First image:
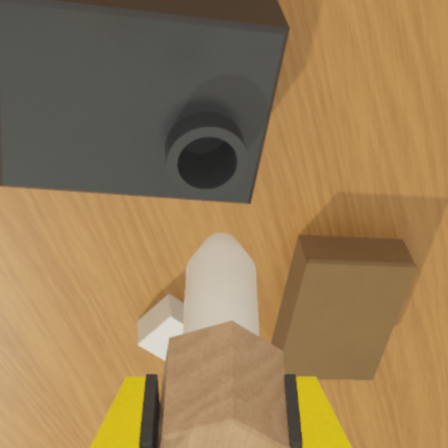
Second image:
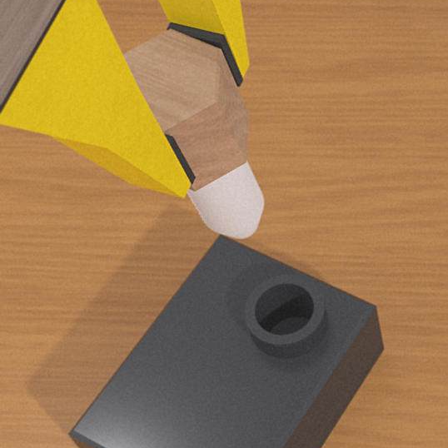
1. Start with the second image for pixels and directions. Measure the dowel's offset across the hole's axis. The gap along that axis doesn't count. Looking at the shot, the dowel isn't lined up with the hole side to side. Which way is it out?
Left
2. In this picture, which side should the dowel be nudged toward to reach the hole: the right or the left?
It should be nudged toward the right.
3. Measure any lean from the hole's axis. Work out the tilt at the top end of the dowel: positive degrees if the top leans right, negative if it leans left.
-4°
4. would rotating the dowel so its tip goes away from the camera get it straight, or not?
no
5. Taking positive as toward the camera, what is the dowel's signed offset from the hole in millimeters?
-1 mm
